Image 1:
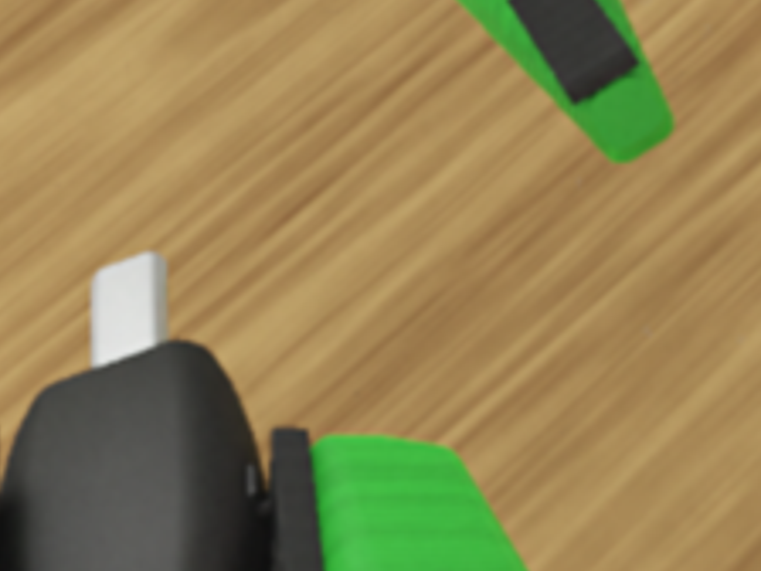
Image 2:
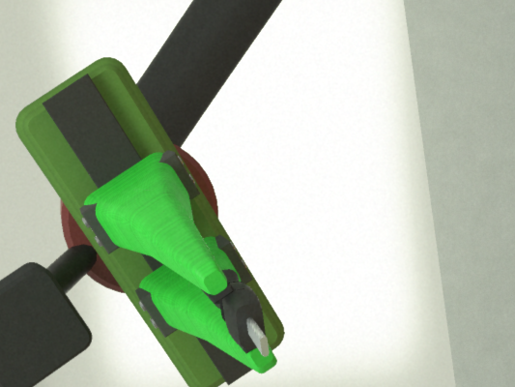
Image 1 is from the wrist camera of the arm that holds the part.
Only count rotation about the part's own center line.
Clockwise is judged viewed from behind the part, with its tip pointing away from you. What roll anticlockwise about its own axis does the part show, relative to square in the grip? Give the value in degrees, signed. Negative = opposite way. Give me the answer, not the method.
23
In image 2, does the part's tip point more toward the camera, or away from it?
Toward
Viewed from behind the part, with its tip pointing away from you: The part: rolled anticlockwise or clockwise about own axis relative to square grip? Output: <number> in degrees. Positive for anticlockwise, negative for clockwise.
23
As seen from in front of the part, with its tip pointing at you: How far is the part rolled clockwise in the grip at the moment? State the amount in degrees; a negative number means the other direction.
23
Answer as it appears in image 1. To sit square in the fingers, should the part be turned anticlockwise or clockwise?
Clockwise
